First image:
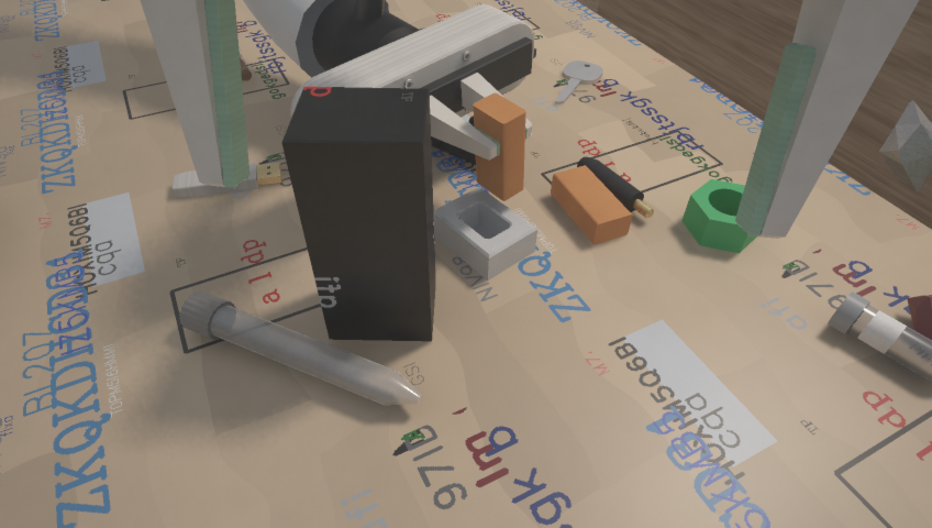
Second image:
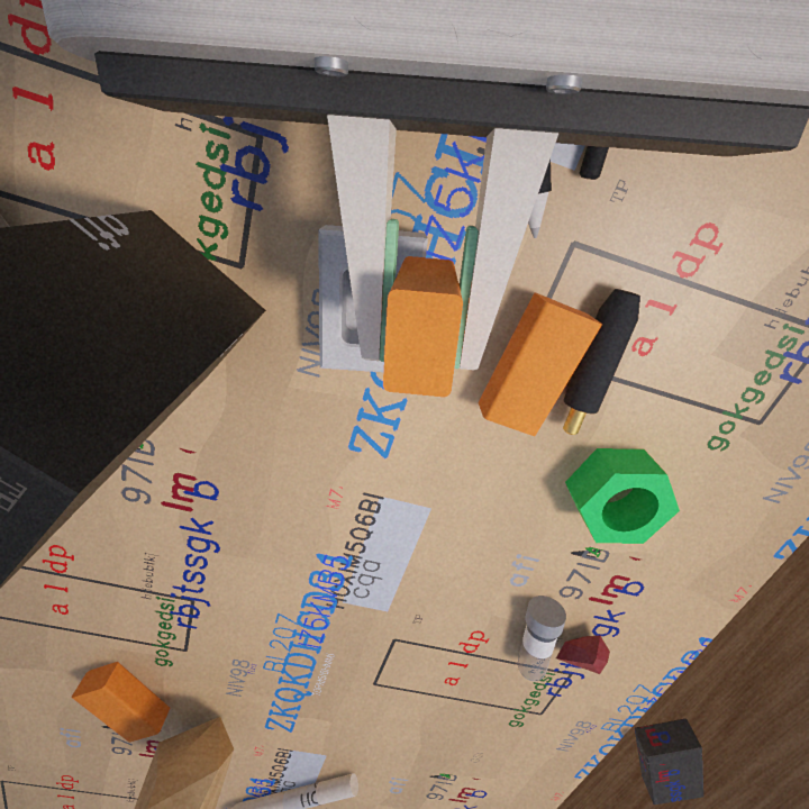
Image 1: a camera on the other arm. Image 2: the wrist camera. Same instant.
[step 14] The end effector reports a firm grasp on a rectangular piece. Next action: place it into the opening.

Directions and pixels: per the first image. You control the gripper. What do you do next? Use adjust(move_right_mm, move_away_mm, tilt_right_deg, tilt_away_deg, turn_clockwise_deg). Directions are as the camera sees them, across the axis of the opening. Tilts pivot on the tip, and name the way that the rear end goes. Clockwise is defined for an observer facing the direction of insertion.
adjust(-6.6, -15.9, 3, 3, 0)
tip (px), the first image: (499, 184)
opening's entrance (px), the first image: (483, 219)
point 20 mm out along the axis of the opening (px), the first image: (485, 185)
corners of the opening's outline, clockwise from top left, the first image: (455, 214), (480, 200), (512, 224), (487, 239)
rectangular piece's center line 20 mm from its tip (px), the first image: (499, 150)
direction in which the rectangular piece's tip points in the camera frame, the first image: [0.04, 0.67, 0.74]
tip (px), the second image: (425, 296)
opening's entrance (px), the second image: (368, 309)
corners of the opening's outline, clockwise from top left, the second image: (342, 268), (397, 272), (392, 347), (341, 343)
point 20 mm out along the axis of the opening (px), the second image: (363, 329)
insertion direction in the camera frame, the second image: [-0.01, -0.45, 0.90]
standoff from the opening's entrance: 8.2 mm
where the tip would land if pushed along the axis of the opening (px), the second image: (424, 289)
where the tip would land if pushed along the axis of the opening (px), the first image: (499, 198)

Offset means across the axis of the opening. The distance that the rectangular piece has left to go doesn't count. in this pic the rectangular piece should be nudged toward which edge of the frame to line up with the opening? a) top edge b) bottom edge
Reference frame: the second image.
b

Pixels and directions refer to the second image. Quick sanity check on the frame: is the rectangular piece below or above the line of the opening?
Above

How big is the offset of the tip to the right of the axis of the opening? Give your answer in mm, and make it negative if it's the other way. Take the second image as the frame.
+16.3

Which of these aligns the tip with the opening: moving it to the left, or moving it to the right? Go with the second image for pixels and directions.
left
